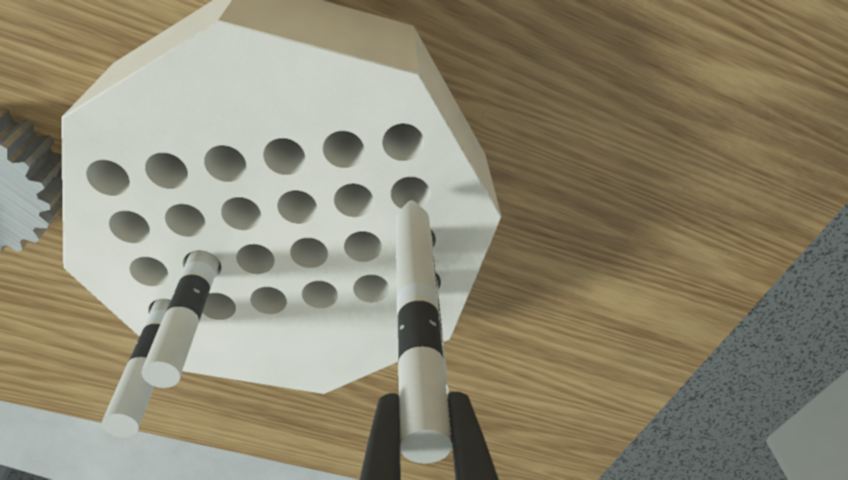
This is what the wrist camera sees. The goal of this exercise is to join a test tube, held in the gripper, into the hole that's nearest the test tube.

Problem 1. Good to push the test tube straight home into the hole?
Yes. It's lined up and straight, so push it straight in.
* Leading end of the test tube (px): x=411, y=204
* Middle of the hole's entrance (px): x=410, y=193
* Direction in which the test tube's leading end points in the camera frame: [-0.05, -0.57, 0.82]
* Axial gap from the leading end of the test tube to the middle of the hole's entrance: 7.8 mm
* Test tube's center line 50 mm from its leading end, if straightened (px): x=417, y=306
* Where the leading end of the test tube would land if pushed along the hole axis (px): x=410, y=191
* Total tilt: 0 degrees
